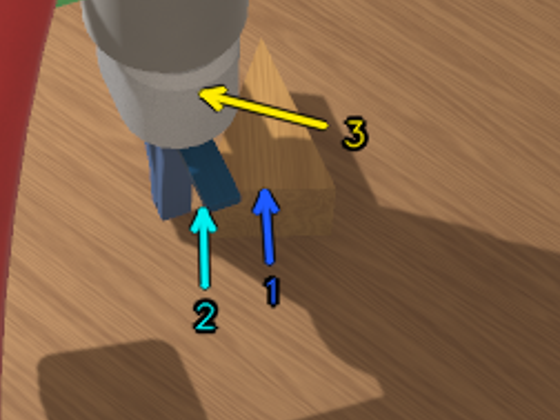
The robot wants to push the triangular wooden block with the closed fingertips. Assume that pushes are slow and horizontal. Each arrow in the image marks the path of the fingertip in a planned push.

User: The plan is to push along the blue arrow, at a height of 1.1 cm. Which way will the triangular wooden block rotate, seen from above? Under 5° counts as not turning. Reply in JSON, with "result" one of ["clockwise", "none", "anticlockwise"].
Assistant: {"result": "none"}

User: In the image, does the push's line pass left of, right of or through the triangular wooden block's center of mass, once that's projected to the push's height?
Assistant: Through it

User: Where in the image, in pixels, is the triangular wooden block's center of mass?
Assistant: (265, 161)

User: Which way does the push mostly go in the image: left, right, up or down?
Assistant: up

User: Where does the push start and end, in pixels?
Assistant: From (269, 261) to (264, 193)
